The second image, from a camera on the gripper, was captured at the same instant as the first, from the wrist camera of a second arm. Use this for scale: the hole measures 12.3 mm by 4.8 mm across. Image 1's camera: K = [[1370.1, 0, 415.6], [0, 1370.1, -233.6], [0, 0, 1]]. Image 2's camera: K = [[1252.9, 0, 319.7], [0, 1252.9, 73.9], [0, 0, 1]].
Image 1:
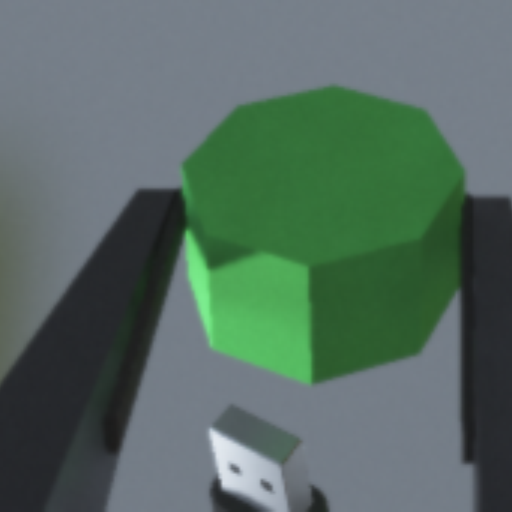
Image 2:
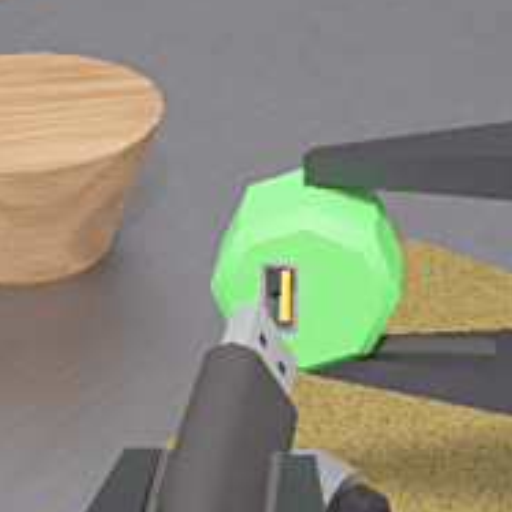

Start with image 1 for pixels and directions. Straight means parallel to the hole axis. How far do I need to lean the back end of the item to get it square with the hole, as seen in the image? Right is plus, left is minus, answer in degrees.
-6°
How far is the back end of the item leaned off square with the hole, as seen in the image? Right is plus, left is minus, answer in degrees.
6°
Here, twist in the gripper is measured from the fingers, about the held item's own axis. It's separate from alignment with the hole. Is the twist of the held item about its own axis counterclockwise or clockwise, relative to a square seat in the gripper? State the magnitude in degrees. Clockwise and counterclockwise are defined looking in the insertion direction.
31 degrees counterclockwise
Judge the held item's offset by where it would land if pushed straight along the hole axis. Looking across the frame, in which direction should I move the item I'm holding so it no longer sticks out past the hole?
To the right.
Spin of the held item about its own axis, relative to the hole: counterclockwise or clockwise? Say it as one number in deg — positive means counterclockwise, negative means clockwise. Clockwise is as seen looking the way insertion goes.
30
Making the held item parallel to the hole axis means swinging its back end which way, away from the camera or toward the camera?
Toward
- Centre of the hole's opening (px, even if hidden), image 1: (329, 270)
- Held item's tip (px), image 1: (255, 433)
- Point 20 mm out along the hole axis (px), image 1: (332, 395)
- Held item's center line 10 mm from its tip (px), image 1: (265, 486)
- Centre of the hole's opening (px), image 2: (279, 298)
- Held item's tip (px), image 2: (265, 333)
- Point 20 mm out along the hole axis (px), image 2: (267, 366)
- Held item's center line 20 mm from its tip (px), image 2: (240, 428)
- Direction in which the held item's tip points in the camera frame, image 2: [0.13, -0.45, 0.88]
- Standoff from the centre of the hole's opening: 26 mm
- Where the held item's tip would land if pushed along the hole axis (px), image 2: (282, 246)
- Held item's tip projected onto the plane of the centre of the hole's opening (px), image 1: (246, 270)
